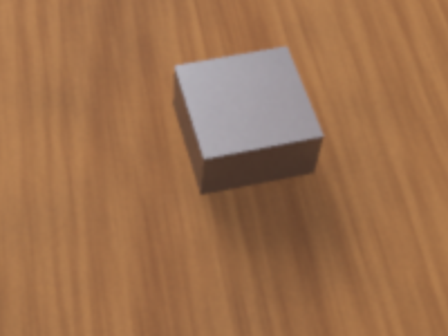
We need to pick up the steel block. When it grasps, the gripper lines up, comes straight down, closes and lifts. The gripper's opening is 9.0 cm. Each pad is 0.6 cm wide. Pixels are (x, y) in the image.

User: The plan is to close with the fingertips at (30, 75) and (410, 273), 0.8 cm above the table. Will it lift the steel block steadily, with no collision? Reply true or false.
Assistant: false
